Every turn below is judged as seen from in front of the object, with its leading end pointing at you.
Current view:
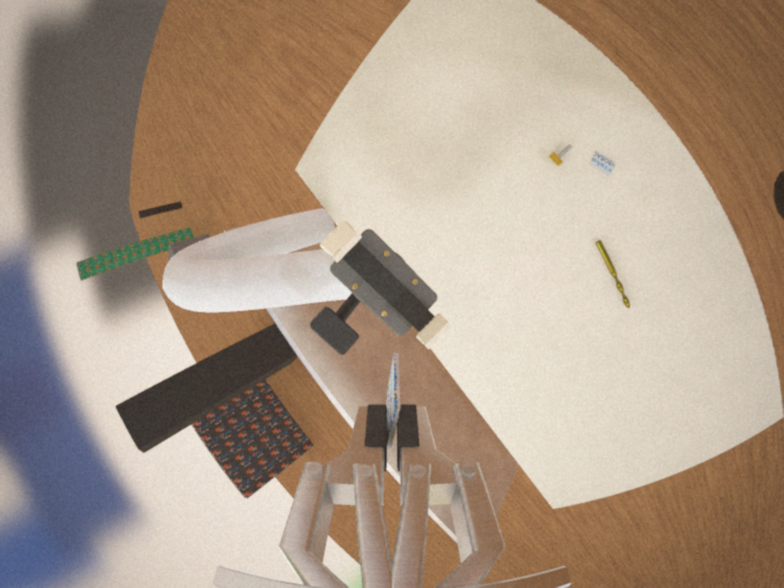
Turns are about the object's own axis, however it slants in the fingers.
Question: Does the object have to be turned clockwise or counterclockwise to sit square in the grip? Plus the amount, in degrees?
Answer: 7.2° clockwise
